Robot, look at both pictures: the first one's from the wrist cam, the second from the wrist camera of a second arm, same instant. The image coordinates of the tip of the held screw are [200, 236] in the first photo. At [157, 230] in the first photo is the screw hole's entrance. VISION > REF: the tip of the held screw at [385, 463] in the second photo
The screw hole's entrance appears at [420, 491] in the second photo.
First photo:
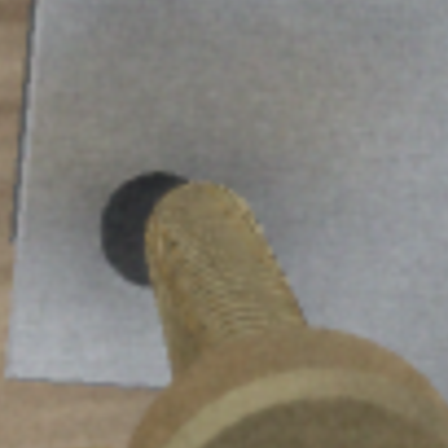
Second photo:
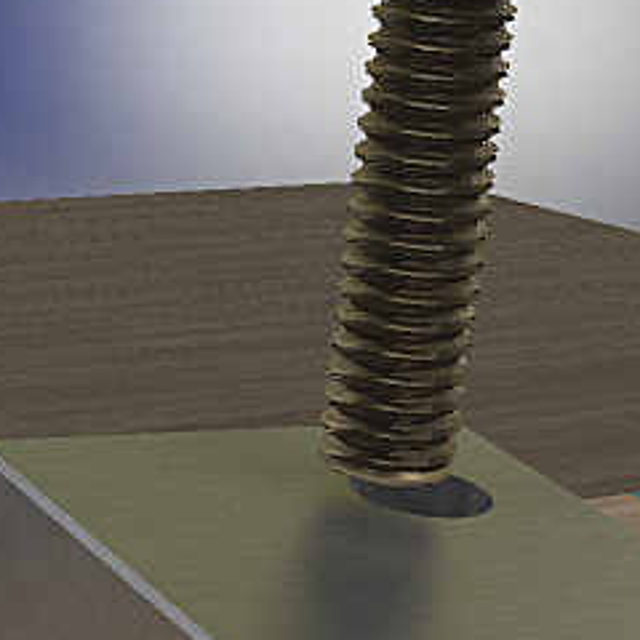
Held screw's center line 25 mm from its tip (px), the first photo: [230, 319]
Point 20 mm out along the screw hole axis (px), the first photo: [167, 290]
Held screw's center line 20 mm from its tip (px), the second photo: [420, 191]
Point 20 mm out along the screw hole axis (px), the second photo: [463, 222]
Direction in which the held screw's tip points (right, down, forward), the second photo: [-0.08, 0.96, 0.26]
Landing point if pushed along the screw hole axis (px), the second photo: [380, 495]
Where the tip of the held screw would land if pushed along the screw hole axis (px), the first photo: [198, 229]
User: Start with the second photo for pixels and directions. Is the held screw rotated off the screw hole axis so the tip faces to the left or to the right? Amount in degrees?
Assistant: 1° right
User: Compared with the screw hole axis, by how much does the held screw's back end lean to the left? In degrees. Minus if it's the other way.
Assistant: 1
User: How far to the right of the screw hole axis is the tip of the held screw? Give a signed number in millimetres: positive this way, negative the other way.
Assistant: -2.8
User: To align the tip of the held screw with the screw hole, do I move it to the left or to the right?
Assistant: Right
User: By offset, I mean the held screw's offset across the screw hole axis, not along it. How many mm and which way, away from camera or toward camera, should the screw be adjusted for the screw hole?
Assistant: 2.3 mm away from the camera.
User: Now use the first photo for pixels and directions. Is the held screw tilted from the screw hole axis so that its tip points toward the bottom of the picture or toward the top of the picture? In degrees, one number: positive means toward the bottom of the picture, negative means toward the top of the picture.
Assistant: 0
